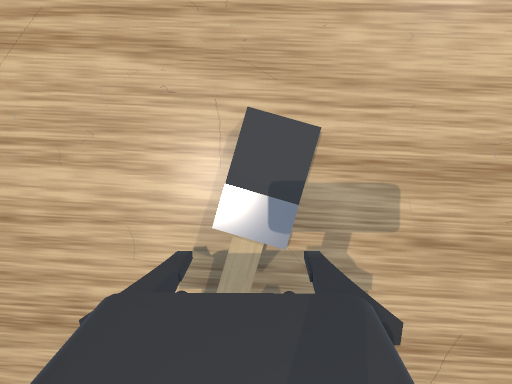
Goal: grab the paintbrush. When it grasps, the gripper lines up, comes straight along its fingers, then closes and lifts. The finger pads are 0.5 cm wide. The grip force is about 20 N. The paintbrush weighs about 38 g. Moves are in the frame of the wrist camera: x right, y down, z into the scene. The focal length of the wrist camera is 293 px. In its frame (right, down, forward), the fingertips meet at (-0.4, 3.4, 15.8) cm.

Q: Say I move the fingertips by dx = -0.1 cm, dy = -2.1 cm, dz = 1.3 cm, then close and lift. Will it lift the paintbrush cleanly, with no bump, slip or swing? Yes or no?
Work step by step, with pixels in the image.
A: Open fingertips: (196, 213) and (299, 213)
Their height above the table: 0.6 cm
Way in: clear.
The fingers overlap it by 0.8 cm from their tips.
Width at the pads: 4.5 cm
Once gripped, the pads press on it about 15° from head-on.
Weight: about 38 g
Center of mass: (252, 225)
The pads can hold that.
Answer: Yes
